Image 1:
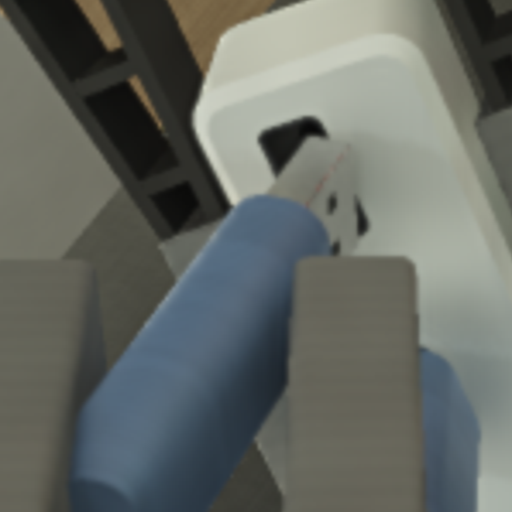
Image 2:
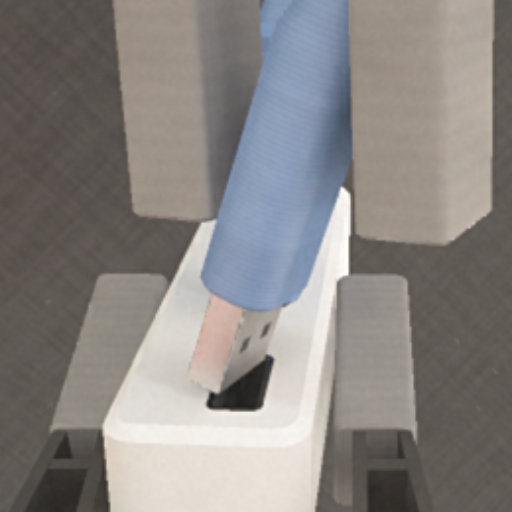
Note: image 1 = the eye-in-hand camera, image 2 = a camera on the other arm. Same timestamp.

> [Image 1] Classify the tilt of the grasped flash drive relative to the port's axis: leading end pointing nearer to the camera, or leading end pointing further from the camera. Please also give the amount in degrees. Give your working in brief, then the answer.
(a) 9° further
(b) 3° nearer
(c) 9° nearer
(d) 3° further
Leading end at [334, 189]
30 mm back along its center line: [202, 380]
If it were straight, that would be at [301, 364]
The difference has a component of 43.5 px further from the camera
At about 9.71 px/mm, that's 43.5 / 9.71 = 4.5 mm
Its tail end leans asin(4.5 / 30) = 9° that way, so its leading end points nearer to the camera
So: c
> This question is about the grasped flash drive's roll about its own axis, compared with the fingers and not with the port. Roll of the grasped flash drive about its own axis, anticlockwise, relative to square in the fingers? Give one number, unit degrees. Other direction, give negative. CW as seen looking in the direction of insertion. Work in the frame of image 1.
3
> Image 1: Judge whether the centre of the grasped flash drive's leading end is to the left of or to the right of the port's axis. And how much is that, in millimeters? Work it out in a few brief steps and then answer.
Leading end at [334, 189], port at [314, 183]
Gap along the axis ≈ 1.2 mm
Pushed straight in, it lands at [335, 183]
Its miss has a component of 20.6 px to the right
Scale that way ≈ 10.37 px/mm
Offset = 20.6 / 10.37 = 2.0 mm
So: 2.0 mm right
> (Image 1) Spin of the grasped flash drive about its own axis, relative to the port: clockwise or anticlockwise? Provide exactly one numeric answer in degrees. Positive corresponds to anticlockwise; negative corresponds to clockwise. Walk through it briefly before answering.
Across its leading end, its midline runs from [312, 186] to [356, 193]
Matched to the port, that would run from [314, 193] to [354, 186]
So it's rolled about 21° clockwise
So: -21
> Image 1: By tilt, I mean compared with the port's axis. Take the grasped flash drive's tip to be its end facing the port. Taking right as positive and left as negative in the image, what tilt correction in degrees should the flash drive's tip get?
-15°
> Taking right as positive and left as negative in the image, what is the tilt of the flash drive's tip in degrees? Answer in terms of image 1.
15°
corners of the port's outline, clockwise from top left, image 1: [263, 137], [313, 120], [364, 228], [316, 243]
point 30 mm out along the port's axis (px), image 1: [278, 355]
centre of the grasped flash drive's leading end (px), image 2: [226, 368]
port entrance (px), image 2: [241, 381]
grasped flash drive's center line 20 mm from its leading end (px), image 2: [273, 222]
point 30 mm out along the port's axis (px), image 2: [233, 138]
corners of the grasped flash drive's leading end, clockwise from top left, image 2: [184, 378], [234, 343], [264, 360], [217, 395]
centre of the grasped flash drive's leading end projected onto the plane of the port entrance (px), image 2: [226, 377]
